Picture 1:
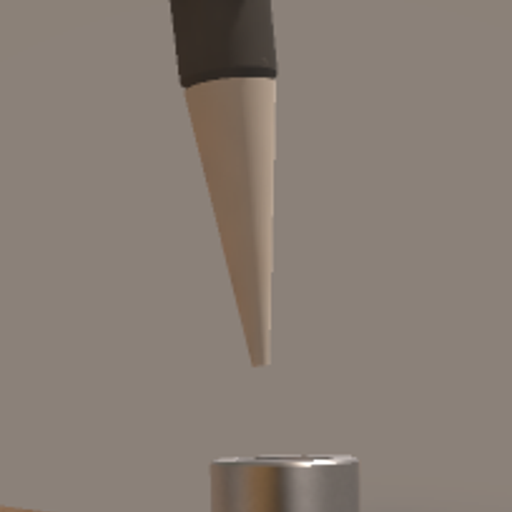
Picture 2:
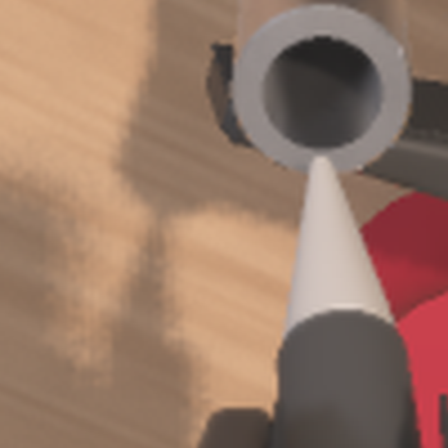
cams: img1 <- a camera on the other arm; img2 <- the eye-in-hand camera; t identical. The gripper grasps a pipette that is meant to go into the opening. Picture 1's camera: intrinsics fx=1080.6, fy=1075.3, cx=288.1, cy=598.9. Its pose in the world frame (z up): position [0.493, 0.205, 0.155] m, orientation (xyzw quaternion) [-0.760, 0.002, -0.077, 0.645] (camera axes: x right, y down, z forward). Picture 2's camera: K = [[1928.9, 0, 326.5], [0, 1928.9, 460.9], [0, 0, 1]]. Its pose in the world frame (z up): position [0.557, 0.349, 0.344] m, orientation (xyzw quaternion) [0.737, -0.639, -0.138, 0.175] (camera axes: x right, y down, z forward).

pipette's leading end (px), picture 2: [321, 165]
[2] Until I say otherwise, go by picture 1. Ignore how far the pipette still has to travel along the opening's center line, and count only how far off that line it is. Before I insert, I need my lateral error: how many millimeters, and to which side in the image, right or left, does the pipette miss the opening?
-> 2.7 mm, left
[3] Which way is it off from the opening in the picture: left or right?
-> Left
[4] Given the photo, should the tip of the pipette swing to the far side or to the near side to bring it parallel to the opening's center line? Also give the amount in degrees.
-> near side, 5°
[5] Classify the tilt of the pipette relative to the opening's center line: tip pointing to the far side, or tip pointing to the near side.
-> far side
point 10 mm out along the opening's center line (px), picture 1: [283, 376]
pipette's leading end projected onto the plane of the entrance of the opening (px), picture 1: [263, 459]
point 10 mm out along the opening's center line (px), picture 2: [322, 134]
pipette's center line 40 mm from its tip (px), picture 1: [220, 4]
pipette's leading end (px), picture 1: [261, 365]
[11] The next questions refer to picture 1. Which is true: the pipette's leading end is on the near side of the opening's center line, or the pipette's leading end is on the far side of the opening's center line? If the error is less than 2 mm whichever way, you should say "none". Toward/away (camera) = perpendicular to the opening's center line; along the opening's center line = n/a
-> none
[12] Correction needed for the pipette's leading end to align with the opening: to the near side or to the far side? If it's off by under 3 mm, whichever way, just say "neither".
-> neither
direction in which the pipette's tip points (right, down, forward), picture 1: [0.11, 0.96, 0.25]
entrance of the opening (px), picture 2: [322, 94]
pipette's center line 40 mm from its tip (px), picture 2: [348, 419]
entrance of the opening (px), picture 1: [284, 458]
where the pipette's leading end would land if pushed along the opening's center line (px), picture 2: [321, 118]
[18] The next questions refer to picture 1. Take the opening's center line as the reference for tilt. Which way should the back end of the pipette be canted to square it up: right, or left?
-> It should be canted right.
